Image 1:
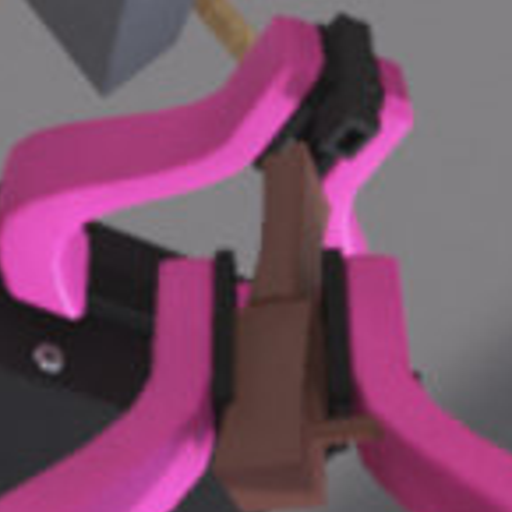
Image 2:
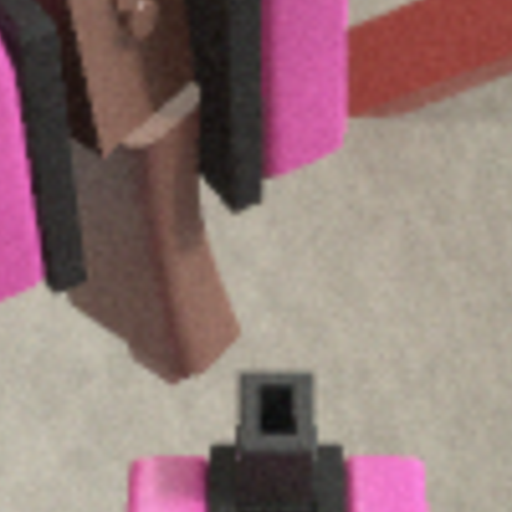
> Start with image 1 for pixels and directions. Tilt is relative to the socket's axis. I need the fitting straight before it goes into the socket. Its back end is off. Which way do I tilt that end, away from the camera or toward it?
Away from the camera.
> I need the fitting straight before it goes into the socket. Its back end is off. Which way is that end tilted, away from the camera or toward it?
Toward the camera.
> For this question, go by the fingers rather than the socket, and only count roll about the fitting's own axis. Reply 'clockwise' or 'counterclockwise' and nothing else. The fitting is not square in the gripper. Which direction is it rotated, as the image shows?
counterclockwise
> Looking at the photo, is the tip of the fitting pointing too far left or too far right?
It's pointing too far right.
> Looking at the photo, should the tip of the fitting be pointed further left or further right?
It should be pointed further left.
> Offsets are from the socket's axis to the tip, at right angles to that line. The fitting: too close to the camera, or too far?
Too close
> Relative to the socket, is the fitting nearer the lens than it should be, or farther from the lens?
Nearer
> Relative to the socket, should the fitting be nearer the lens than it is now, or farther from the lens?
Farther
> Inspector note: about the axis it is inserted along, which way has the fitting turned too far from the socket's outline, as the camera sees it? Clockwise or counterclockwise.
counterclockwise
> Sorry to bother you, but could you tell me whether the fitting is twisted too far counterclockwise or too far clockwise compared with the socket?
Counterclockwise
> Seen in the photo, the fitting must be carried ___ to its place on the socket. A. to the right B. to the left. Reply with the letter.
A
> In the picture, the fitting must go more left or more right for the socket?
More right
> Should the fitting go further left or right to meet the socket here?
right
